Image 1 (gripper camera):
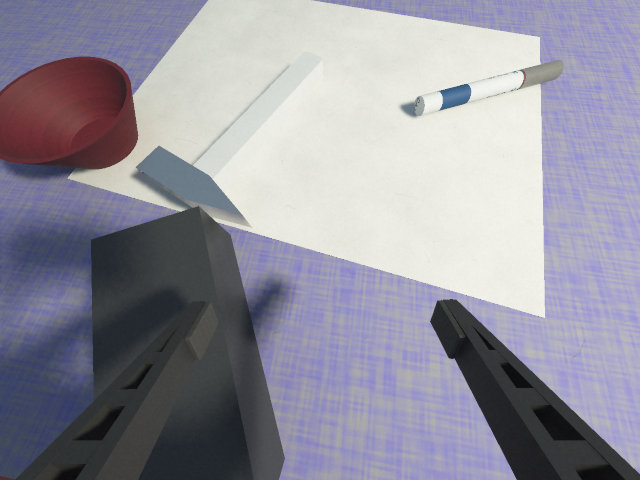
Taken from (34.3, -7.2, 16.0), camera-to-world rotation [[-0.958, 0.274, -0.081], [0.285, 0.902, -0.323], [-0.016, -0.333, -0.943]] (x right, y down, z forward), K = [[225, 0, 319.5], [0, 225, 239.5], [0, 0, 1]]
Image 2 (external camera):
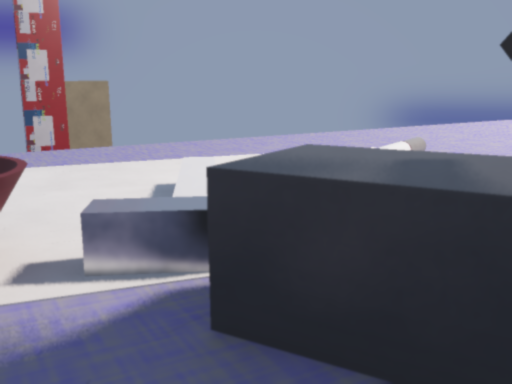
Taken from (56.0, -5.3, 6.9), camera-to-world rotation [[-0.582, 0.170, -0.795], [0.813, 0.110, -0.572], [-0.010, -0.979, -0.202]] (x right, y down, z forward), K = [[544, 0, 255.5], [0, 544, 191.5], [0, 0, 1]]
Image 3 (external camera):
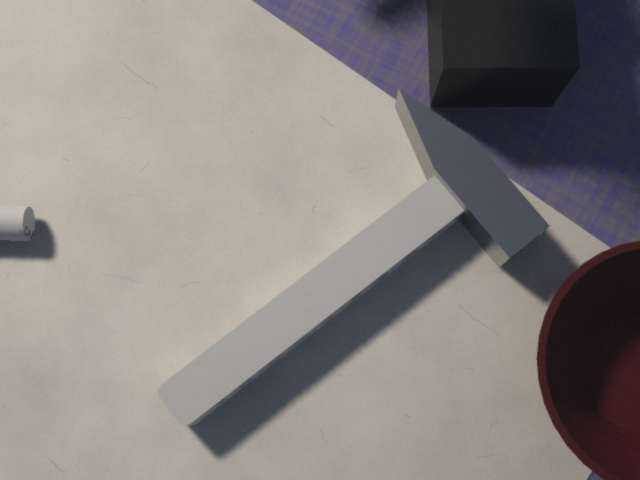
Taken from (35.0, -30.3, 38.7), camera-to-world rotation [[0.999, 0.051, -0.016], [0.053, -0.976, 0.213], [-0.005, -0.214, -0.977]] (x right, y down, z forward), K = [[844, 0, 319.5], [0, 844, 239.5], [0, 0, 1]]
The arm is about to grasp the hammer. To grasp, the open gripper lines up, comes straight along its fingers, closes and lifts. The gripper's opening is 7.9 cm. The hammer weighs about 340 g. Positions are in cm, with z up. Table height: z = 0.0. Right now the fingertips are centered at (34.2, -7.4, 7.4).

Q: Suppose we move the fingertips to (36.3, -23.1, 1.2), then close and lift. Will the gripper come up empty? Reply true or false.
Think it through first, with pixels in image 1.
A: Open fingertips: (198, 134) and (291, 133)
Their height above the table: 1.2 cm
Way in: clear.
The fingers overlap it by 1.6 cm from their tips.
Width at the pads: 3.6 cm
Once gripped, the pads press on it head-on.
Weight: about 340 g
Center of mass: (200, 178)
The pads can hold that.
Answer: false
